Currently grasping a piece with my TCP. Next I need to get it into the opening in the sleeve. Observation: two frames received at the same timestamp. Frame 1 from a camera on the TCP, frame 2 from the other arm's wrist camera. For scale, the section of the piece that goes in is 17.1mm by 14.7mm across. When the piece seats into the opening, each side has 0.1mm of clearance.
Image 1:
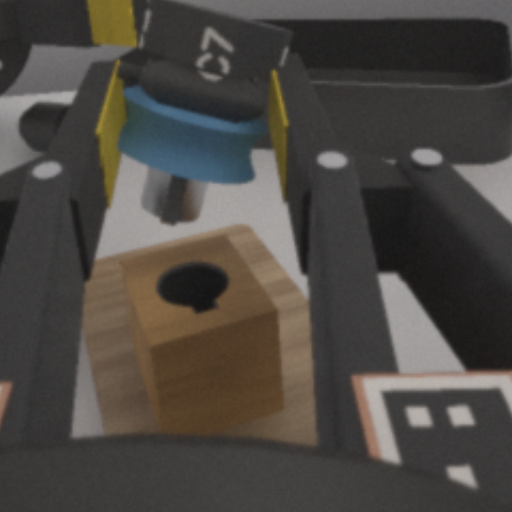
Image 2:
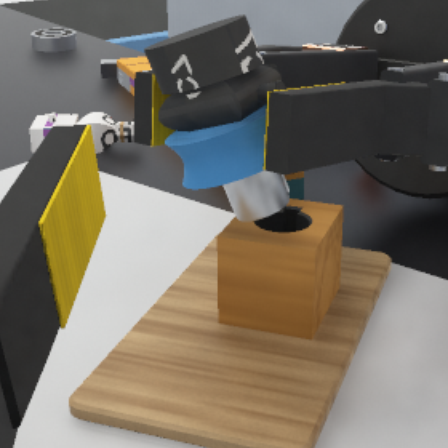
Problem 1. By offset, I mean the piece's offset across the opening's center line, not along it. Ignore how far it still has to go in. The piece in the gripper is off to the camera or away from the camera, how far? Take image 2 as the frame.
To the camera, 15.4 mm.
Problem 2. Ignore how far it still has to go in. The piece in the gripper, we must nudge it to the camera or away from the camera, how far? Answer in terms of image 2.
Away from the camera, 15.4 mm.
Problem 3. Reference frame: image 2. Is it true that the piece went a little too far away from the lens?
No
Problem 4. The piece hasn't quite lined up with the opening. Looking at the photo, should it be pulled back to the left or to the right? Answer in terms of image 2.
It should be pulled back to the right.
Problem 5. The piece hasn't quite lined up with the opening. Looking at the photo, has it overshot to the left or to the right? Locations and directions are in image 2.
It has overshot to the left.
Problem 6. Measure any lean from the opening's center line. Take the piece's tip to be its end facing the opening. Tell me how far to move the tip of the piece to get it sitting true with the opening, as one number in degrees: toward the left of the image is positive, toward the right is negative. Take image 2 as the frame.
22°
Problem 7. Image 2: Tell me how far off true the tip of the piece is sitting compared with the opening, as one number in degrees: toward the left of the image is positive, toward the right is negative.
-22°
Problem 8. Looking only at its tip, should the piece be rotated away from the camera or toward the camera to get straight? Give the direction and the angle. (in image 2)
Away from the camera, 5°
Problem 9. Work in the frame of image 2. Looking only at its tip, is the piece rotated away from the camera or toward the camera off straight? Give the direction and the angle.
Toward the camera, 5°
